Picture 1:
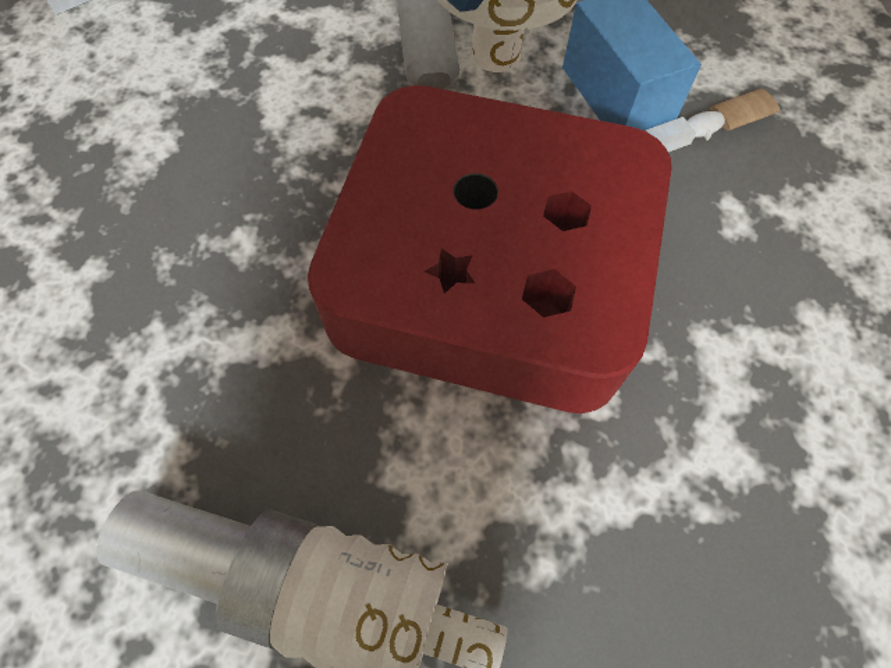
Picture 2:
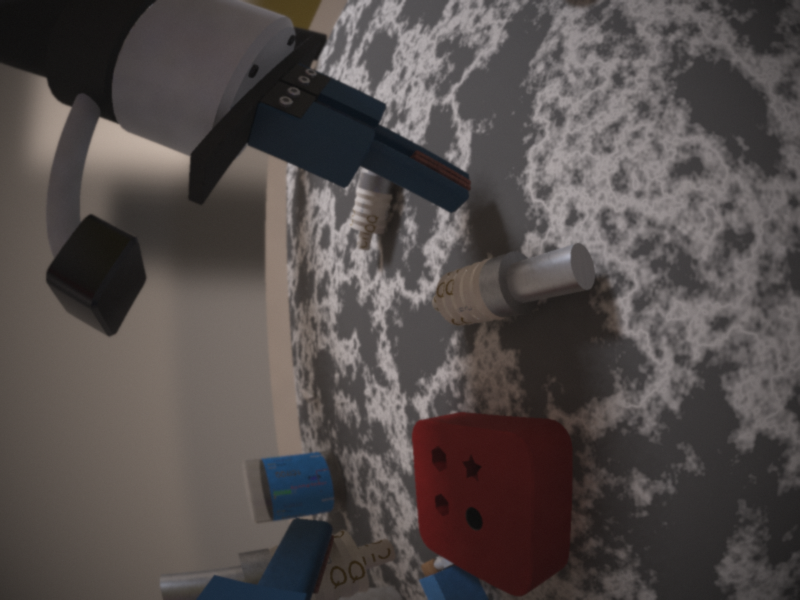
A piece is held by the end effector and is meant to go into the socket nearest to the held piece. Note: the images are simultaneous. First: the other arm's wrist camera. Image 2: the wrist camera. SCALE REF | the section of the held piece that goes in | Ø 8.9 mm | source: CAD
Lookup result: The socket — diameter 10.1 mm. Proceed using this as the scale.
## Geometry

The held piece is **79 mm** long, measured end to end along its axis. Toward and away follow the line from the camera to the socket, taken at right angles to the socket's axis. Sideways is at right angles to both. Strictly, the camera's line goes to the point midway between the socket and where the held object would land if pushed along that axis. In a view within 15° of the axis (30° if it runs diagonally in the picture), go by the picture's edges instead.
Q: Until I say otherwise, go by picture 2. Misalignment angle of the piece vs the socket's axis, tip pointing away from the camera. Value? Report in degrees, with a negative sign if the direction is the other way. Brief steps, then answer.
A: If it were straight, the piece would be seen about 68° from end-on
It's seen about 70° from end-on
Its rear end leans 70 - 68 = 2° away from the camera, so its tip points towards the camera
Final answer: -2
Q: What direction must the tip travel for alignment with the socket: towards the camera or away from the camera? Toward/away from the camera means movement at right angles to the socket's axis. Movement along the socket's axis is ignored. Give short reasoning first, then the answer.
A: Picture 2: tip at (389, 549), socket at (473, 518)
Picture 1: tip at (495, 56), socket at (475, 191)
Let g be the gap along the axis, d the offset away from picture 2's camera, and s the offset downward in picture 2
s ≈ 0.0 mm
In picture 2 it looks 32.0 mm out along the axis: 0.81 g + 0.58 d = 32.0
In picture 1 it looks 1.8 mm across the axis (right is positive): 0.93 d - 0.37 s = 1.8
Solving: g = 38.1 mm, d = 1.9 mm
Final answer: Towards
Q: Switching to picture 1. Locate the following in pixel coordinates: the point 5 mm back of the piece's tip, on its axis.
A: (498, 31)
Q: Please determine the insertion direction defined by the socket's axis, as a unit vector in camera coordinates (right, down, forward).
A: [0.00, 0.43, 0.90]
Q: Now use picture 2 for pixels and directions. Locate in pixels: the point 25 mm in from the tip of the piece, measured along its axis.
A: (323, 569)
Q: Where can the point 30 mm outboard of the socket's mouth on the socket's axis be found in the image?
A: (410, 542)
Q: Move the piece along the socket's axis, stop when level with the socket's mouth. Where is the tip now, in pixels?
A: (471, 519)
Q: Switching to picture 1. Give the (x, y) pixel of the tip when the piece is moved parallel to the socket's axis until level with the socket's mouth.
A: (483, 189)
